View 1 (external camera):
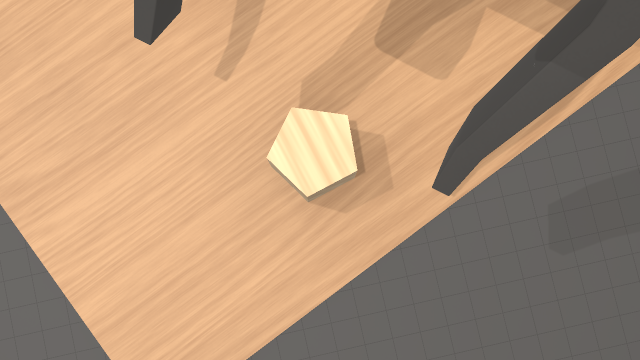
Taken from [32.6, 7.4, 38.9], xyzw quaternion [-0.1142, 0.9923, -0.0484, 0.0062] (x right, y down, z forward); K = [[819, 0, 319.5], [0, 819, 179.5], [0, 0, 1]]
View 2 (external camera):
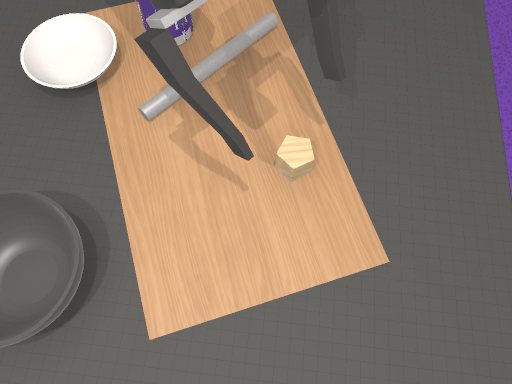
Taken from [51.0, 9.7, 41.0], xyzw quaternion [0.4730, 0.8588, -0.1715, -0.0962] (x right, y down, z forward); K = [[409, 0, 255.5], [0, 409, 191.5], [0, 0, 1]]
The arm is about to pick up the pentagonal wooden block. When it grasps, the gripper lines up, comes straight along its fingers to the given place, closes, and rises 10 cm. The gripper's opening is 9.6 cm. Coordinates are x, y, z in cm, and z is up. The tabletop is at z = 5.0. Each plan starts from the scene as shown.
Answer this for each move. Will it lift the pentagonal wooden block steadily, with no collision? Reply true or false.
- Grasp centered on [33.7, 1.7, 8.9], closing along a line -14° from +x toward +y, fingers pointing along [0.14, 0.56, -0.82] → false
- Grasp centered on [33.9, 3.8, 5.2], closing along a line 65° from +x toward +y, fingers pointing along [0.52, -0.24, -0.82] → false
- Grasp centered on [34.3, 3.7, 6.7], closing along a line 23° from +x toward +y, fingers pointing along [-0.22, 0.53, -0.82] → true
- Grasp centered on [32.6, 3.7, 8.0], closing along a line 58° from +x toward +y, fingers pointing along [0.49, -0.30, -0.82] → false
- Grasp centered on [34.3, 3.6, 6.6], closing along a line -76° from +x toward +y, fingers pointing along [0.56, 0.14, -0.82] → true
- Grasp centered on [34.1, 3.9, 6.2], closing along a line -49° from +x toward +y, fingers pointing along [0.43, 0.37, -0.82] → true
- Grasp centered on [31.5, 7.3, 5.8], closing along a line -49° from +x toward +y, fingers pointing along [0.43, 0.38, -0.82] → false
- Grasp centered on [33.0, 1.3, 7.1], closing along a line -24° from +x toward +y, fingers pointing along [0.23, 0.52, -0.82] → false
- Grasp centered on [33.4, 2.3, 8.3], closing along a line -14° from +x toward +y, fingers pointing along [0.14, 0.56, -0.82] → false
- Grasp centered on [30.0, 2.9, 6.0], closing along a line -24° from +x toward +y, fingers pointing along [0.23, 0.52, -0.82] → false
